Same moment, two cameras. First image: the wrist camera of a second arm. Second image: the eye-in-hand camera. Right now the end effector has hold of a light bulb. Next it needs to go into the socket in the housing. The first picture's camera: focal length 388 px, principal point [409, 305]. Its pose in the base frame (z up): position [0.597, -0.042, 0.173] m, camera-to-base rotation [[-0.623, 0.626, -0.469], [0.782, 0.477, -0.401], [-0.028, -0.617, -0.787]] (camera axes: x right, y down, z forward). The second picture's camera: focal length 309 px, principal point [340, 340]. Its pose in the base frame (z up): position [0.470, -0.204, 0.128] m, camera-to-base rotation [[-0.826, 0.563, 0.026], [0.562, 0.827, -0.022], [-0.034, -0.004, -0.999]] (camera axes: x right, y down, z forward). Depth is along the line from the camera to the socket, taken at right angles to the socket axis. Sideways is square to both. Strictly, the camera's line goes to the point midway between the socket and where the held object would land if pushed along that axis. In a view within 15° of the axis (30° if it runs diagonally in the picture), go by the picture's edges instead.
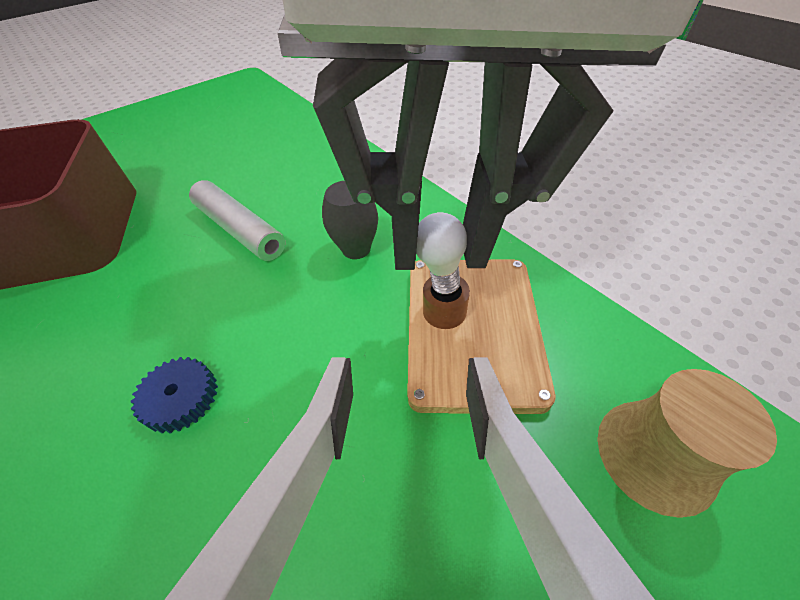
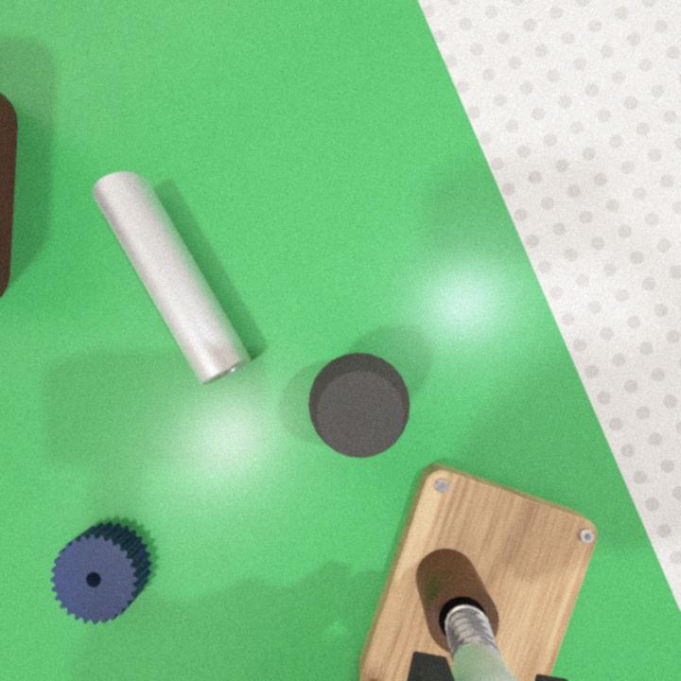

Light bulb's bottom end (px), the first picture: [446, 283]
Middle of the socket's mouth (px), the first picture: [446, 290]
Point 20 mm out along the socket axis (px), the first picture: [448, 261]
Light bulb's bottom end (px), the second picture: [467, 626]
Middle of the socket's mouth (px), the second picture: [462, 620]
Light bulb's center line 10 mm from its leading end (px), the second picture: [476, 656]
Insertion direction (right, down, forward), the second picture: [0.03, 0.00, 1.00]
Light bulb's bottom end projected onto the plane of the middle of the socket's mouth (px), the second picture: [463, 616]
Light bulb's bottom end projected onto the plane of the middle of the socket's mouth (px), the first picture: [446, 288]
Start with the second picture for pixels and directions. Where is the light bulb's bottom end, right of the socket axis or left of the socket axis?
Right
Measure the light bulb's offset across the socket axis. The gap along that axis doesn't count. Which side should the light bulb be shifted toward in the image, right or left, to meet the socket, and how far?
Left, 0.7 mm
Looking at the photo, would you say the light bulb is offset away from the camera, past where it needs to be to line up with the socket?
No
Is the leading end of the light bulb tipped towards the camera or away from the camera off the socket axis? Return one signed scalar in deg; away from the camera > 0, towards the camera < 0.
+5.2
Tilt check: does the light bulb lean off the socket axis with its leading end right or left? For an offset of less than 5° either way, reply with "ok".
Right
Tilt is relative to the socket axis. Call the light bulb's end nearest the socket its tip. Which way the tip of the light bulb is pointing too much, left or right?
It points too much to the right.
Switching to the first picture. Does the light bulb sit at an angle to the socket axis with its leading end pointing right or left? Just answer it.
Right
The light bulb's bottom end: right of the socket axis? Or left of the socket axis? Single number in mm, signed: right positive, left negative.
-0.1
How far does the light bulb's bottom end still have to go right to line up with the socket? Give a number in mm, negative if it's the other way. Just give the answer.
+0.1
